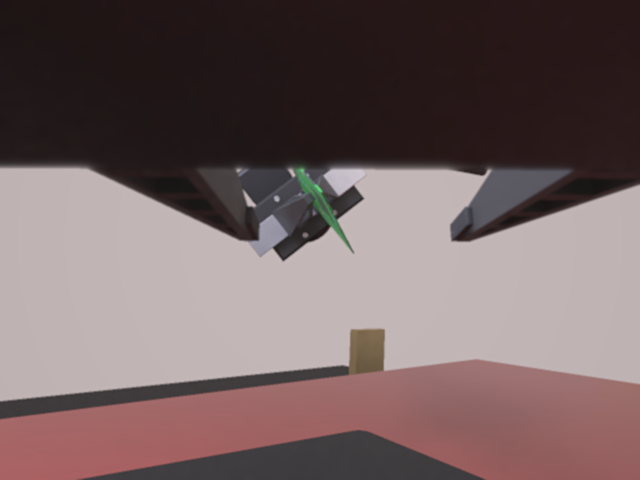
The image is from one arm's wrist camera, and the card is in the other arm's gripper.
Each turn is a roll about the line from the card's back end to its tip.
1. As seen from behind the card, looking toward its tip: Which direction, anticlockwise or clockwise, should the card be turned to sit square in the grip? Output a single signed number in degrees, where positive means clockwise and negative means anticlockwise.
+4

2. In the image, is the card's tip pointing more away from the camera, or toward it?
Toward
